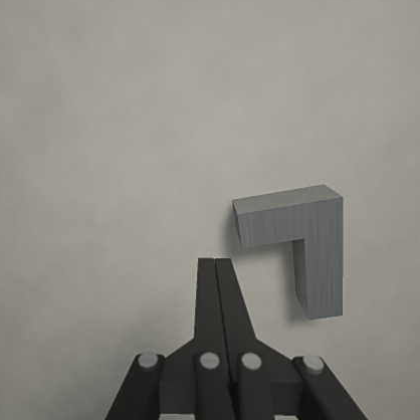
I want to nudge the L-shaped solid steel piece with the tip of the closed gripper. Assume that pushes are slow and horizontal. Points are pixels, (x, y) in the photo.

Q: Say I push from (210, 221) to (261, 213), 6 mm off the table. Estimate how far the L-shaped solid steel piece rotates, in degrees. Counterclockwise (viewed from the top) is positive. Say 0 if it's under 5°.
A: -15
